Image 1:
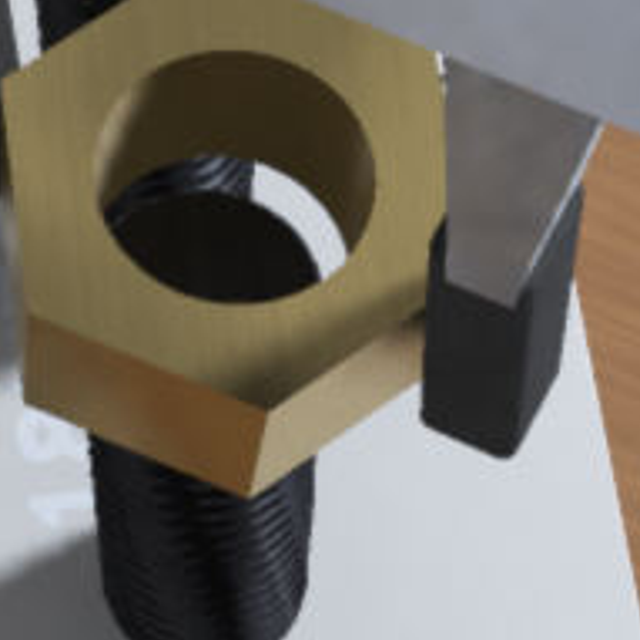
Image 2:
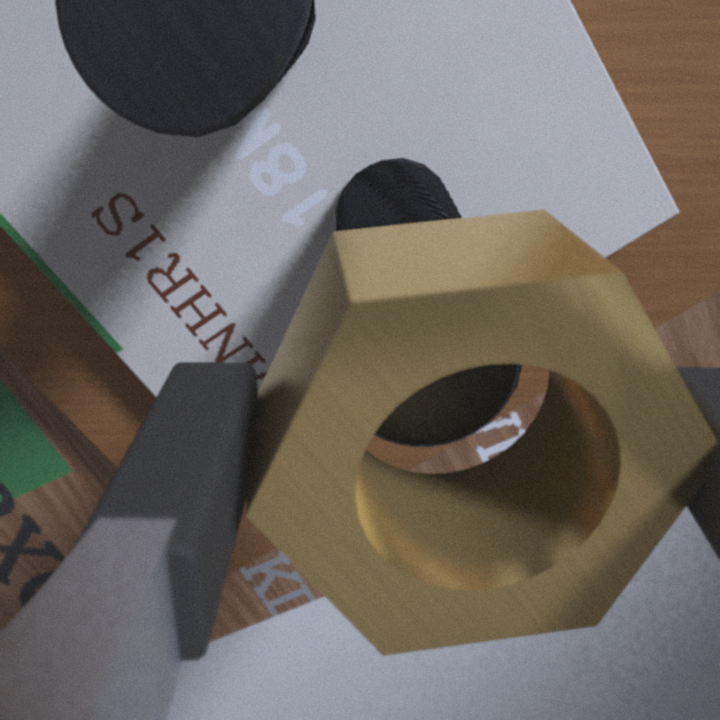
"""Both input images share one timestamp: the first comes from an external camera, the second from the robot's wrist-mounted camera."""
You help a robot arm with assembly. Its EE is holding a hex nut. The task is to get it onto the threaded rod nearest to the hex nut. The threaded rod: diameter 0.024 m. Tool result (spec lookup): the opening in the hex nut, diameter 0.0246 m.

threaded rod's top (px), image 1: (200, 293)
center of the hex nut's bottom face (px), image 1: (217, 275)
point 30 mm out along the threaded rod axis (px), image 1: (197, 131)
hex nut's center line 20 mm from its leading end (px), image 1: (234, 177)
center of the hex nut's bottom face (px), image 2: (444, 383)
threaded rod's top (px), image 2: (426, 368)
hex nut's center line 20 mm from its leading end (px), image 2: (488, 482)
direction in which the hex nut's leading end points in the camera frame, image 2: [-0.10, -0.43, 0.90]
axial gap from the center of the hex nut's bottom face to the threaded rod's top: 4.6 mm
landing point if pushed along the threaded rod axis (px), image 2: (440, 366)
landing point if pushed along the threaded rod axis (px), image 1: (217, 298)
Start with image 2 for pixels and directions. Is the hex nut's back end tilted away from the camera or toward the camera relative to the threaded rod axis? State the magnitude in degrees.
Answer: away, 1°
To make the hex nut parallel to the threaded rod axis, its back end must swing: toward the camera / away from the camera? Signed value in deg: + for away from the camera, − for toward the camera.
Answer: -1
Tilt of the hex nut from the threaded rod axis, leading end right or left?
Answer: left
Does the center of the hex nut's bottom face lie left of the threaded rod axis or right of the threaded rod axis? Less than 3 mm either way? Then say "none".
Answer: none
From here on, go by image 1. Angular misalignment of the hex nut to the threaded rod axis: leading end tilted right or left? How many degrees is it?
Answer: left, 4°
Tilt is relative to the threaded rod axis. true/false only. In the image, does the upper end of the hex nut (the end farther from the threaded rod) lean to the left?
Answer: false
